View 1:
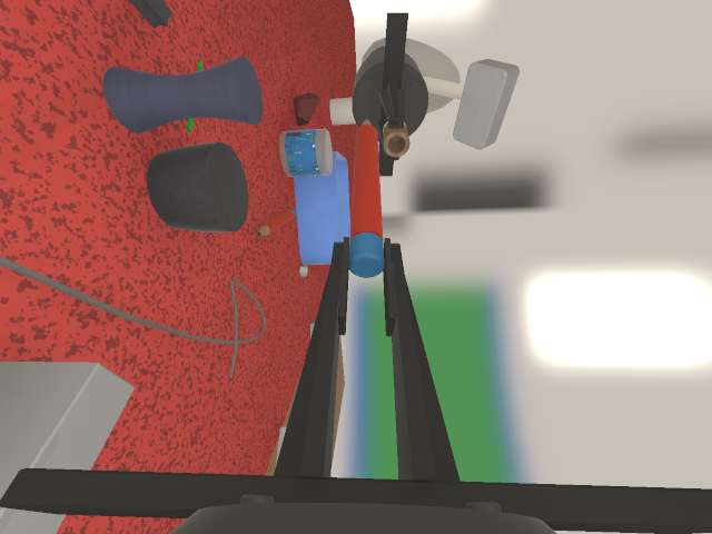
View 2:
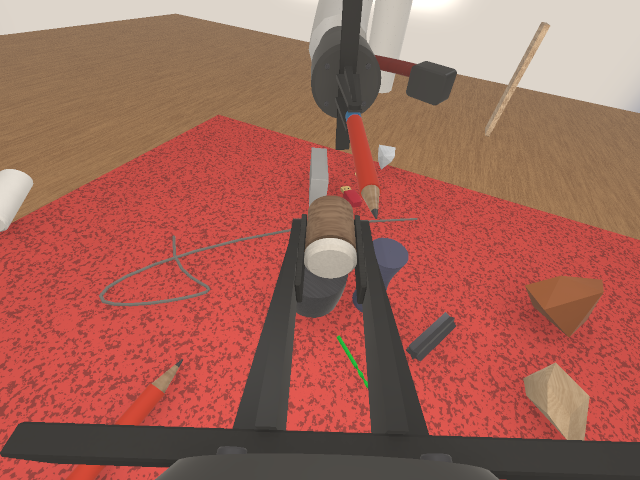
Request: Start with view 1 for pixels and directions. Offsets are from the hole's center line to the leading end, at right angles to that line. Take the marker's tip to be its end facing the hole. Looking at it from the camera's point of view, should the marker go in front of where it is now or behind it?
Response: behind
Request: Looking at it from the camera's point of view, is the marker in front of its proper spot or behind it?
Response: front
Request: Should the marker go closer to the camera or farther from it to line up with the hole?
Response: Farther
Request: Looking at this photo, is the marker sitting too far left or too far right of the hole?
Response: It's sitting too far left.
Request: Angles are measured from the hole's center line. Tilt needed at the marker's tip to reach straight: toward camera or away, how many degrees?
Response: Away, 3°
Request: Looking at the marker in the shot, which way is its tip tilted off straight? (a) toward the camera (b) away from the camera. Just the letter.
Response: a
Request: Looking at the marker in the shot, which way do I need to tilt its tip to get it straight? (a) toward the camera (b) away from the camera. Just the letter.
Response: b
